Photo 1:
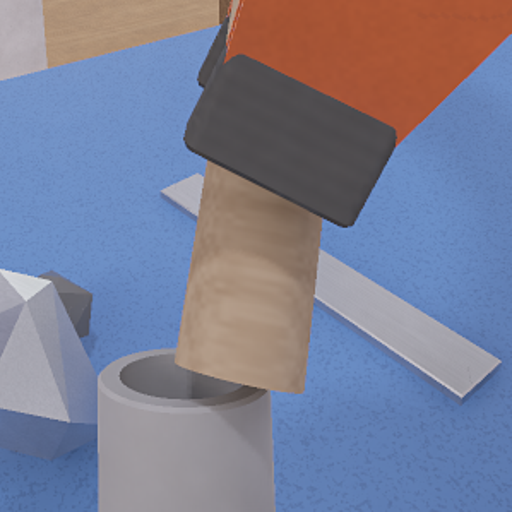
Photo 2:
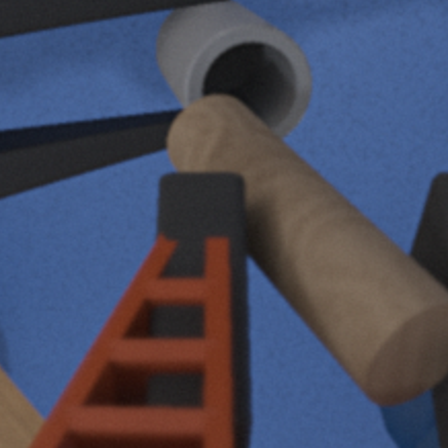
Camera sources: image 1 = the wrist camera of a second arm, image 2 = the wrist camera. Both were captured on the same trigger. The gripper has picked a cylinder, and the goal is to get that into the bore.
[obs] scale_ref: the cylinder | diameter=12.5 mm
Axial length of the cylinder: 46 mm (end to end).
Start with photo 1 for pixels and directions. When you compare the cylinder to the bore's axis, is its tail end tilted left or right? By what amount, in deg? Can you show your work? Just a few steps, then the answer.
Tip at (238, 376)
10 mm back along its center line: (252, 269)
If it were straight, that would be at (234, 269)
The difference has a component of 19.2 px right
At about 10.11 px/mm, that's 19.2 / 10.11 = 1.9 mm
Its tail end leans asin(1.9 / 10) = 11° that way, so its tip points left
Answer: 11° right

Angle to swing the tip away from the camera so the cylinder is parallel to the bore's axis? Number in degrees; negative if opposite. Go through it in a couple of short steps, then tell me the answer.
If it were straight, the cylinder would be seen about 71° from end-on
It's seen about 85° from end-on
Its tail end leans 85 - 71 = 14° farther from the camera, so its tip points closer to the camera
Answer: 14

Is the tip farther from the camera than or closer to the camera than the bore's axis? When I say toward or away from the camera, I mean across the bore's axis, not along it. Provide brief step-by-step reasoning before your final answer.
Photo 1: tip at (238, 376), bore at (183, 374)
Photo 2: tip at (210, 137), bore at (250, 89)
Let g be the gap along the axis, d the offset away from photo 1's camera, and s the offset to the right in photo 1
s ≈ 5.5 mm
In photo 1 it looks -0.2 mm out along the axis: 0.95 g + 0.32 d - 0.01 s = -0.2
In photo 2 it looks -8.3 mm across the axis (right is positive): 0.76 d - 0.65 s = -8.3
Solving: g = 1.9 mm, d = -6.2 mm
Answer: Closer
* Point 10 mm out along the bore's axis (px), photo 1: (180, 275)
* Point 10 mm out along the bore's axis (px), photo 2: (270, 109)
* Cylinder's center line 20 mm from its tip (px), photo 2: (283, 214)
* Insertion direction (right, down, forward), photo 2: [-0.20, -0.31, 0.93]
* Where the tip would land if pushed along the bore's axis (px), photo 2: (207, 132)
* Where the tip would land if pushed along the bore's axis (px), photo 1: (238, 398)
